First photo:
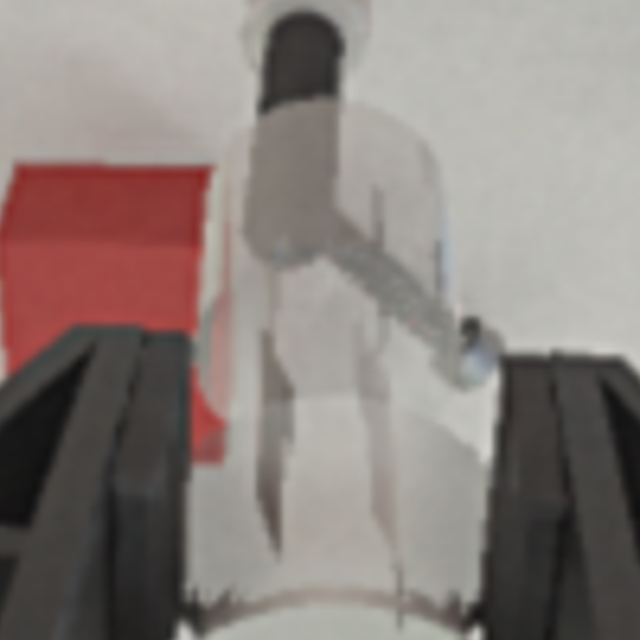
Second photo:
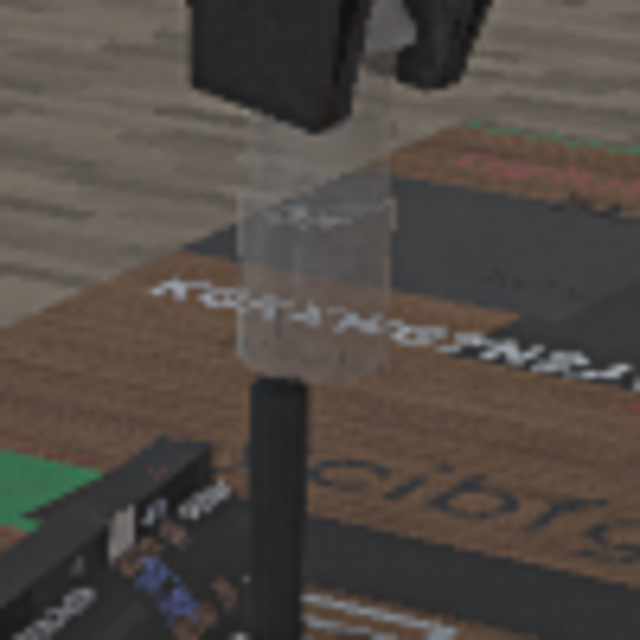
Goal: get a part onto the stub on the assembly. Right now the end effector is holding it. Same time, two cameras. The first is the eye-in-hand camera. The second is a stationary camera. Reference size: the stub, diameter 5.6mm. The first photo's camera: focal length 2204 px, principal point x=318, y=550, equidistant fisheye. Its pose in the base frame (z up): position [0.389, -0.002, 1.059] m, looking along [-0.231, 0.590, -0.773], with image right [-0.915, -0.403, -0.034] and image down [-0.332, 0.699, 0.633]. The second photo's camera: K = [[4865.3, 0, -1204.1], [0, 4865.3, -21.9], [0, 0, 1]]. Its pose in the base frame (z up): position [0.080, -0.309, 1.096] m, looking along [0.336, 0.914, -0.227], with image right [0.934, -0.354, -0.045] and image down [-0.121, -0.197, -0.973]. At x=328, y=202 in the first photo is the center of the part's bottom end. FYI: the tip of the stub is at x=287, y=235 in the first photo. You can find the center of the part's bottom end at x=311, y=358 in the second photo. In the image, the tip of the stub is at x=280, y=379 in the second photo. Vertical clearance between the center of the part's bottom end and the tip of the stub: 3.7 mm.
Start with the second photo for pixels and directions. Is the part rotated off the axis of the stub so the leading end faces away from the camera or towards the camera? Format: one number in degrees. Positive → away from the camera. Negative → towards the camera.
2
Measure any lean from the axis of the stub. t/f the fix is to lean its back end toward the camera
false
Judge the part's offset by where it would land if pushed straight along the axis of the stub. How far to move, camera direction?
4.4 mm away from the camera.
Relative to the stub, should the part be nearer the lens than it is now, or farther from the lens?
Farther
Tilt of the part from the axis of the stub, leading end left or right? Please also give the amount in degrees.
0 degrees
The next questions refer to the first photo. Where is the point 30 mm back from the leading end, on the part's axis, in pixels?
x=330, y=512
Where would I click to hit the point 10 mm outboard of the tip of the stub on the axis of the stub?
x=279, y=326
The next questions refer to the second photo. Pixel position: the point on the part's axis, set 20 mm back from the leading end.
x=318, y=158
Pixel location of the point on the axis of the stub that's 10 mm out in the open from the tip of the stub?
x=283, y=280
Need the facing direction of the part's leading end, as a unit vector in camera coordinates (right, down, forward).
[0.05, 0.96, 0.27]
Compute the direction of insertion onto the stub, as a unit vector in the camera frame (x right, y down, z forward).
[0.04, 0.97, 0.23]
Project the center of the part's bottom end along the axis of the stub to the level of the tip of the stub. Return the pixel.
x=310, y=395
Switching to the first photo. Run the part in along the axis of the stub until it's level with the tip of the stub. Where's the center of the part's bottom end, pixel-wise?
x=330, y=171
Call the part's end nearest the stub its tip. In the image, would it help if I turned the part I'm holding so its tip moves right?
Yes
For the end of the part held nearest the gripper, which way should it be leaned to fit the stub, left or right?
left
